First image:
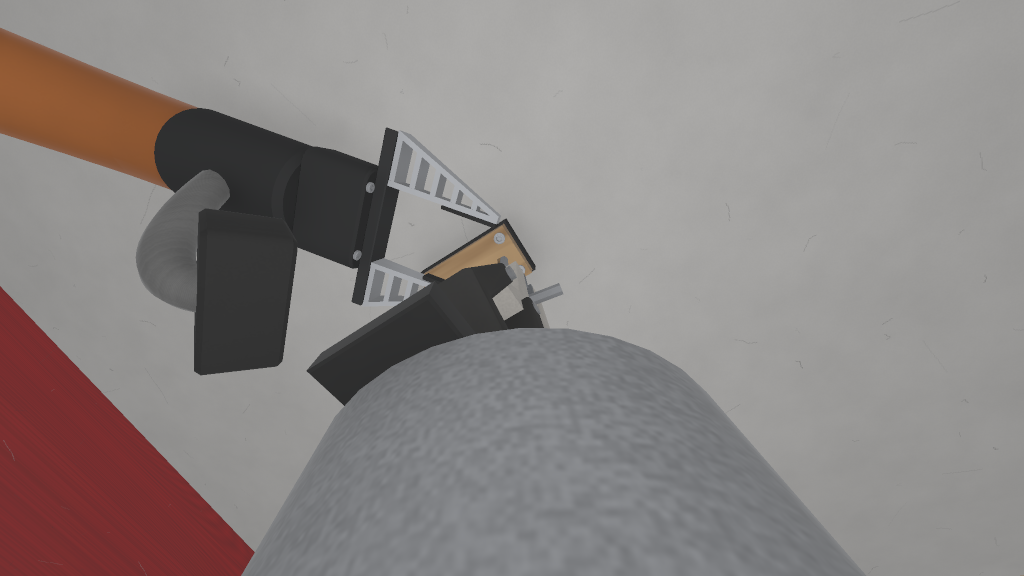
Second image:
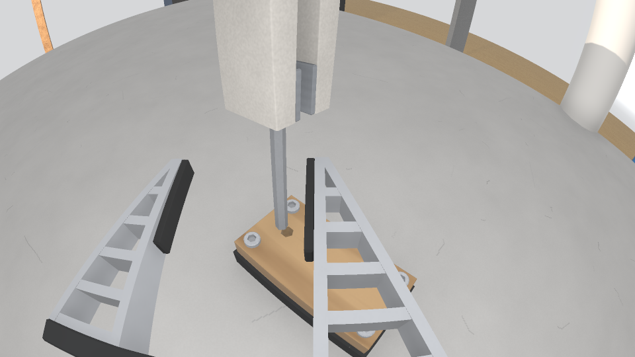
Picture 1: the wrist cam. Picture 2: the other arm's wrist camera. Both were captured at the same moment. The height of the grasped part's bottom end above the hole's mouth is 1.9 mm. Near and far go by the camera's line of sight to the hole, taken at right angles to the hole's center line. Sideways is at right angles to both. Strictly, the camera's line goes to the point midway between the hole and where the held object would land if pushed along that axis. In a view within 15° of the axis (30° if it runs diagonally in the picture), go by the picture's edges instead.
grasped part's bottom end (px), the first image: [503, 259]
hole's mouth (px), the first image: [501, 261]
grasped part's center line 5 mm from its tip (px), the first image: [504, 262]
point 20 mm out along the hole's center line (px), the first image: [496, 270]
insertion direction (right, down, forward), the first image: [0.09, -0.34, 0.94]
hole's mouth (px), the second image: [287, 231]
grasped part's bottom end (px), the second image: [281, 226]
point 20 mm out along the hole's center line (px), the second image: [285, 200]
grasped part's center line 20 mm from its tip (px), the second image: [279, 188]
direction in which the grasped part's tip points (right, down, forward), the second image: [-0.05, 0.80, 0.60]
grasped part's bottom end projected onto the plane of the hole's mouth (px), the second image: [281, 228]
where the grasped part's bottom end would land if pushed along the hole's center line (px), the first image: [504, 258]

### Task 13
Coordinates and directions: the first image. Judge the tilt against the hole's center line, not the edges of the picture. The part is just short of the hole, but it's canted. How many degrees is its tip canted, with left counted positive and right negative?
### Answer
+9°

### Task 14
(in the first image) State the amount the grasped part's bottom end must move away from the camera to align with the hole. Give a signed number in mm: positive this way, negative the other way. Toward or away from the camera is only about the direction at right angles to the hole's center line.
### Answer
+2.4

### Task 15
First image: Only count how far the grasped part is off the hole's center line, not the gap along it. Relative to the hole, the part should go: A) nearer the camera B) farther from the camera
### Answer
B

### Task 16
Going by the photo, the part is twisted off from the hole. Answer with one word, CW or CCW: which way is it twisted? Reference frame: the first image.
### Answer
CW

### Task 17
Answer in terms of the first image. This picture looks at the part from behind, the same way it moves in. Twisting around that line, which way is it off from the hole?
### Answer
Clockwise.

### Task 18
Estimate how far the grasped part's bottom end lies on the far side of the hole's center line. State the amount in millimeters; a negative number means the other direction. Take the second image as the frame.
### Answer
+1.6

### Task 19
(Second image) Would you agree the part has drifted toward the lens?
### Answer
No
